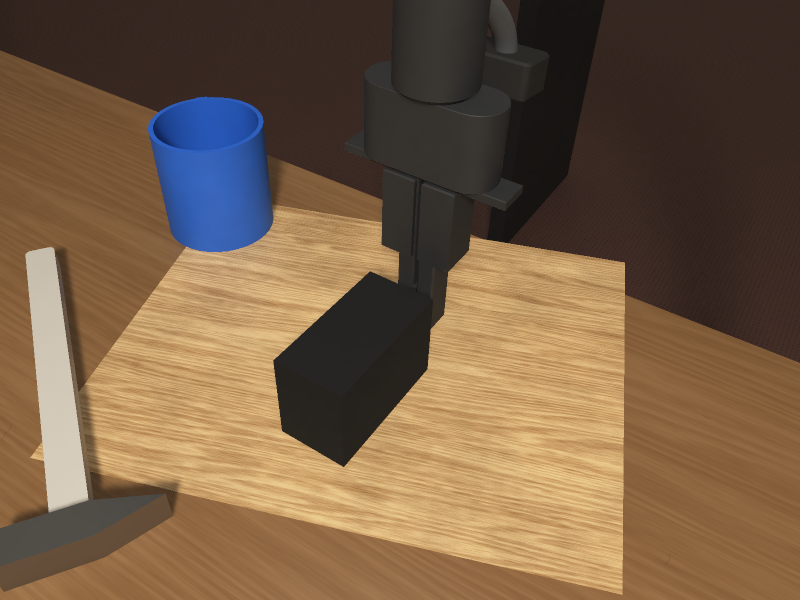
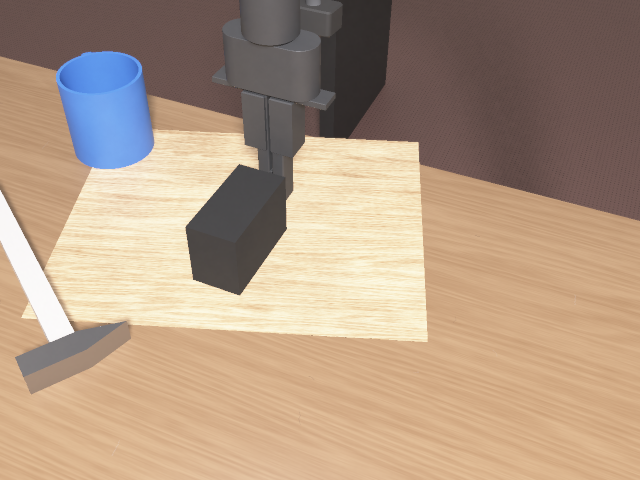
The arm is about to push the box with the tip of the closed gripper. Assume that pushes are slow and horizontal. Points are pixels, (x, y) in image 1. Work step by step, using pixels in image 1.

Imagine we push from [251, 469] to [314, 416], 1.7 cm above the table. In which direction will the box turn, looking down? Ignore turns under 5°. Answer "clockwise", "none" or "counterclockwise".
Center of mass: [357, 365]
The line of the push goes through the center of mass.
That leaves almost no lever to turn it.
Answer: none
